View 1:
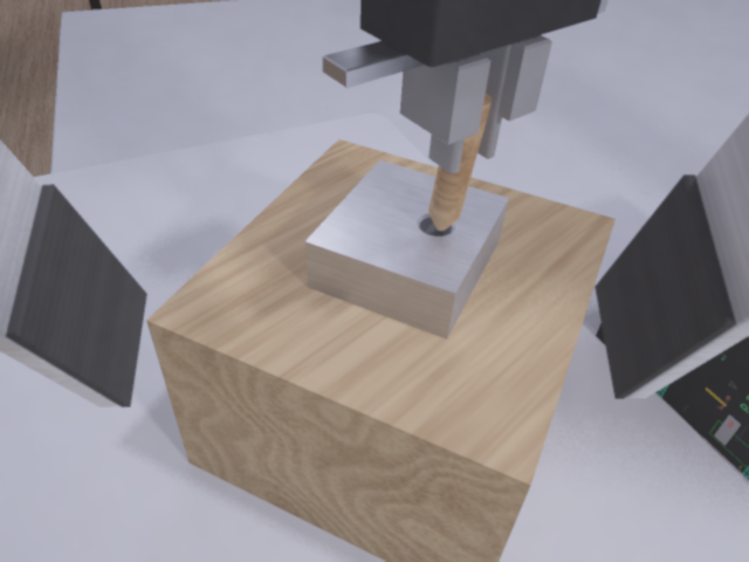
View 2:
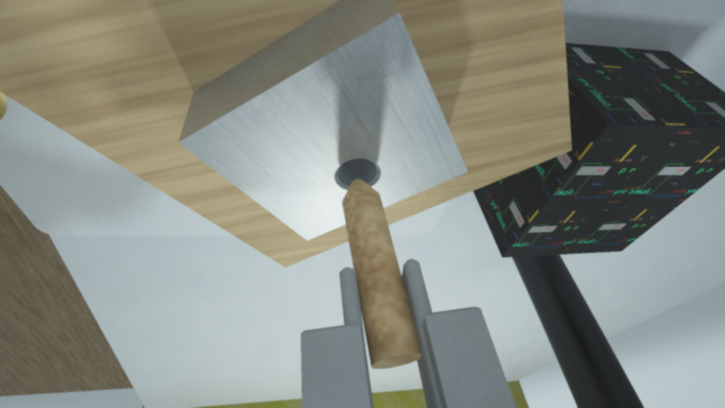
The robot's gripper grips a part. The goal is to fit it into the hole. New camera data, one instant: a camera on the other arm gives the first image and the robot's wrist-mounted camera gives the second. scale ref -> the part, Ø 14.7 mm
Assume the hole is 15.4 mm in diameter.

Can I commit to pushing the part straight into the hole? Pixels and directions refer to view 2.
Not yet. Swing the part's rear end 2.5° left and 3.7° to the near side, pivoting on its tip. Move the part 0.6 mm right and 3.4 mm to the near side. Then push it straight in.
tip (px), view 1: (440, 227)
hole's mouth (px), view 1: (436, 224)
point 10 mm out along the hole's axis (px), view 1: (438, 206)
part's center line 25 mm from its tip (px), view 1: (451, 182)
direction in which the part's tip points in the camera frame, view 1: [-0.12, 0.72, 0.69]
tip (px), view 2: (357, 182)
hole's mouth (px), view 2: (357, 175)
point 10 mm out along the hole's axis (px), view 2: (361, 195)
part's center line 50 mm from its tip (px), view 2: (385, 308)
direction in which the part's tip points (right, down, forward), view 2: [-0.19, -0.79, 0.58]
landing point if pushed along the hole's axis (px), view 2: (357, 181)
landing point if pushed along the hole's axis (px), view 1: (440, 228)
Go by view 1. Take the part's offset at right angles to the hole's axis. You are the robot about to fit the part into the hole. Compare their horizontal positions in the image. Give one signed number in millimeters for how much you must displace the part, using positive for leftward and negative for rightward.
+2.3 mm
